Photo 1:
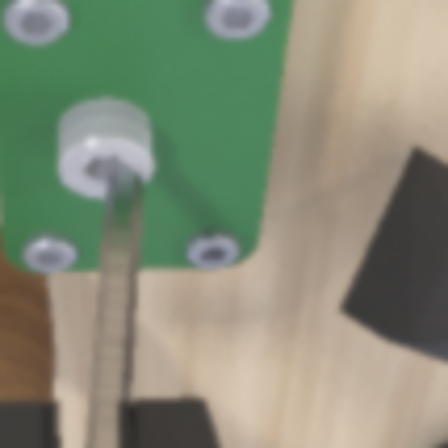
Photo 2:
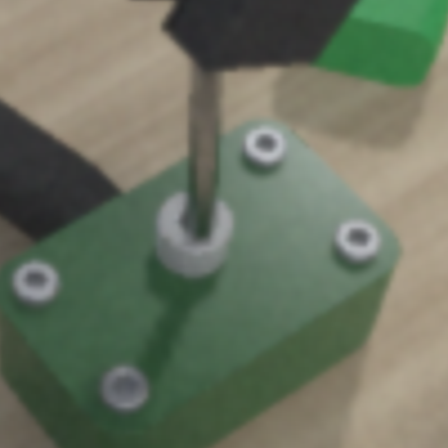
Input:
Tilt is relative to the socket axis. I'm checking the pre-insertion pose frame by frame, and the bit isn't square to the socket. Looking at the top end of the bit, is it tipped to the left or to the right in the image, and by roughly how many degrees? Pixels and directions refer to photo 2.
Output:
To the left, about 4°
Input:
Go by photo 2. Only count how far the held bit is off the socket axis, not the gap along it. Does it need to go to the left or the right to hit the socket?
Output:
left
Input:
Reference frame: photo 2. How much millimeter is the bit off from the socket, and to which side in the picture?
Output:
1 mm to the right
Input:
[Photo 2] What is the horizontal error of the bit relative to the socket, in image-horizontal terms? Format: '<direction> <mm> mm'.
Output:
right 1 mm
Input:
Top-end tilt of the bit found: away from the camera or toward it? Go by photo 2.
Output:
The top end is tilted 4° away from the camera.
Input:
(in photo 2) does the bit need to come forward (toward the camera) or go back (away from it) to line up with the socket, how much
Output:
back, 2 mm
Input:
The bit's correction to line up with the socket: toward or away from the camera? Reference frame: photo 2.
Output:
Away
